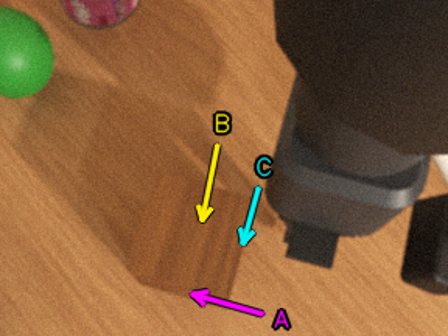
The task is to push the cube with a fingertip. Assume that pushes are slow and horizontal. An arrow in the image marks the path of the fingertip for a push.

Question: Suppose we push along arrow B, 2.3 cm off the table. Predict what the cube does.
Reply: It slides along with almost no turn.
